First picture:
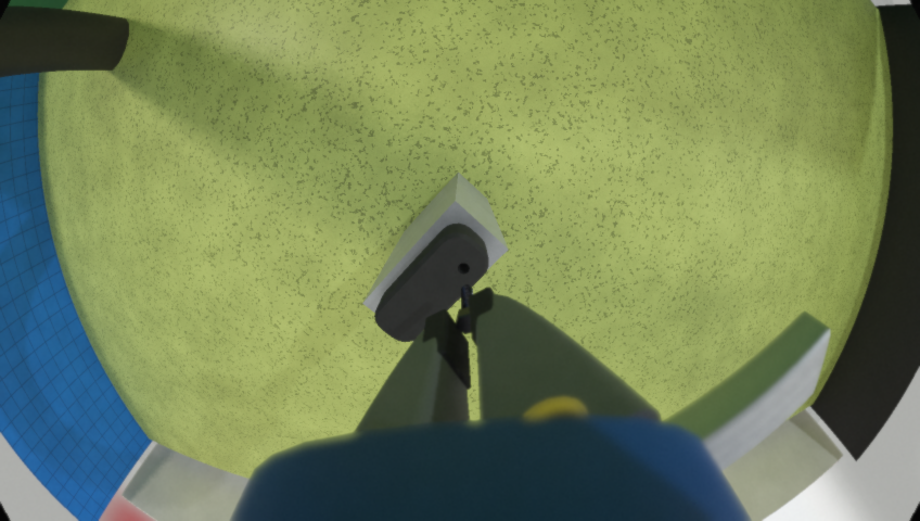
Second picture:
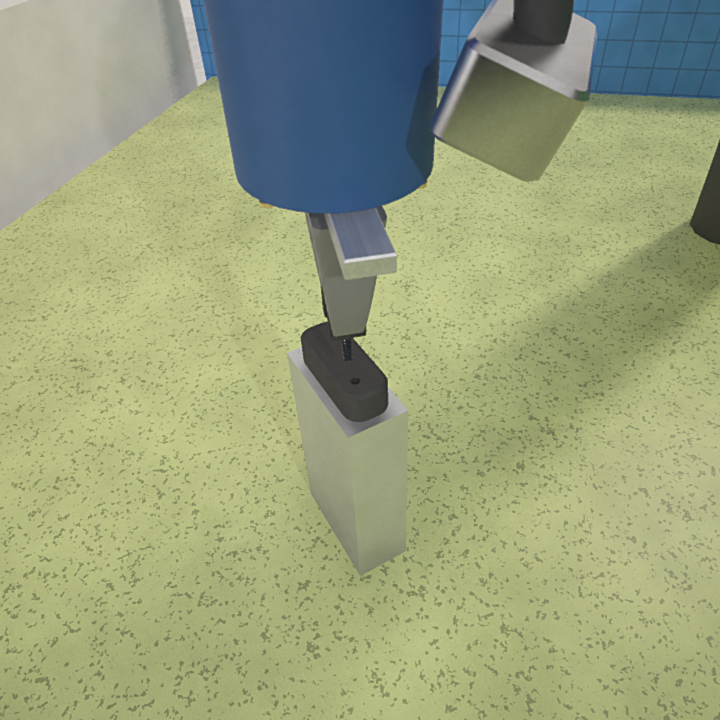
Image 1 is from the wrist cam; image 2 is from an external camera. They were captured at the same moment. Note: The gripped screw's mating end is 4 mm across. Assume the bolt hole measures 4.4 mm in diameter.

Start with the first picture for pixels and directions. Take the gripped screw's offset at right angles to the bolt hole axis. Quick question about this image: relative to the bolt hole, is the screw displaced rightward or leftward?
It's displaced rightward.
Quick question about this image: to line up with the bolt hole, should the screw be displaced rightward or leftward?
It should be displaced leftward.
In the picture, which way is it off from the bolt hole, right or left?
right
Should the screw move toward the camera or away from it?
toward
